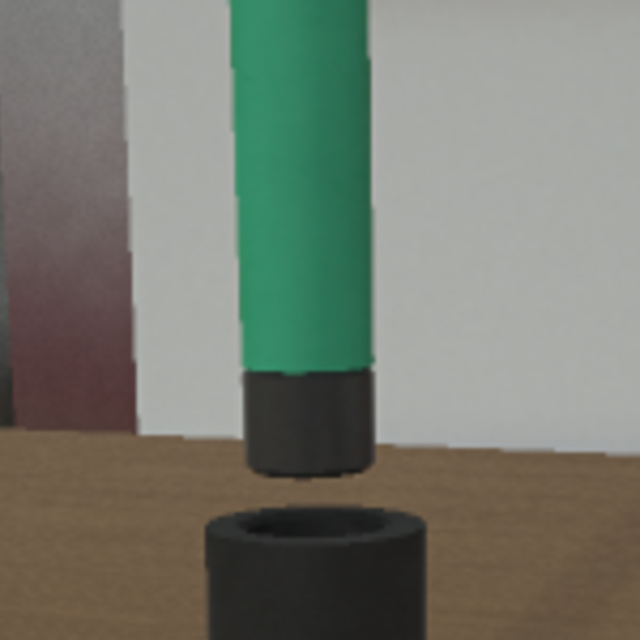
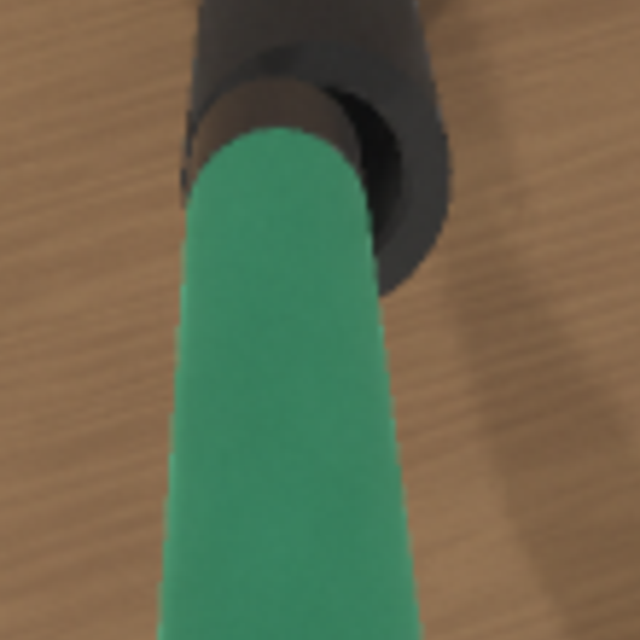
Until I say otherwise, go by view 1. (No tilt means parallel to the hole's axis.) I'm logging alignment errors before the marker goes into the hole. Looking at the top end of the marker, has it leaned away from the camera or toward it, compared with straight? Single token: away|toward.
toward
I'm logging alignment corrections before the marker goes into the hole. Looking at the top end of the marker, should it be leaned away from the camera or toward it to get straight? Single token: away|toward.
away
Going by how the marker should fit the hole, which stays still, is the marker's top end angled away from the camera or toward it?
The top end is angled 2 degrees toward the camera.
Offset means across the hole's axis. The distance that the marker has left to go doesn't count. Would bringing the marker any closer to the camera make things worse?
No
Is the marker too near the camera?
No
